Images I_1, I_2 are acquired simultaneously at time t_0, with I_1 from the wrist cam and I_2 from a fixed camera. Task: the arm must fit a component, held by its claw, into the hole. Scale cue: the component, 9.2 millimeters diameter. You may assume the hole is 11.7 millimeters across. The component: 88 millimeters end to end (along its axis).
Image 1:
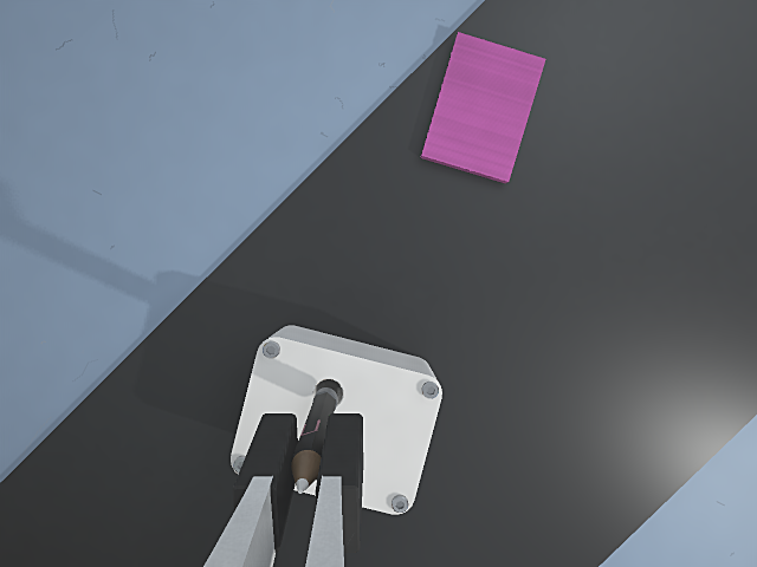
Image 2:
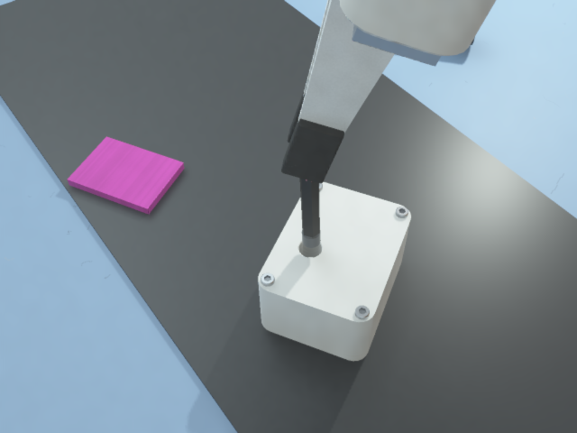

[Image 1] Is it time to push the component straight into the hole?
Not yet. Swing the component's tail end 2.8° away from the camera, pivoting on its leading end. Then push it straight in.
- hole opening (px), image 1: (328, 393)
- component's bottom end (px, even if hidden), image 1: (326, 398)
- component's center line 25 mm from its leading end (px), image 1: (321, 415)
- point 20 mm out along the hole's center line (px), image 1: (323, 408)
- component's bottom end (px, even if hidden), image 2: (311, 242)
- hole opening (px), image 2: (310, 247)
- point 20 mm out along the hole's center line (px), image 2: (311, 222)
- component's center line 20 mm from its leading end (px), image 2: (310, 215)
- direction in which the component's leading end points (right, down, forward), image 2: [0.04, 0.67, 0.74]
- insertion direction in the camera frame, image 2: [0.00, 0.65, 0.76]
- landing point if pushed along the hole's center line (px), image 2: (311, 248)
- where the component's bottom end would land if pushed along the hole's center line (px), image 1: (327, 395)
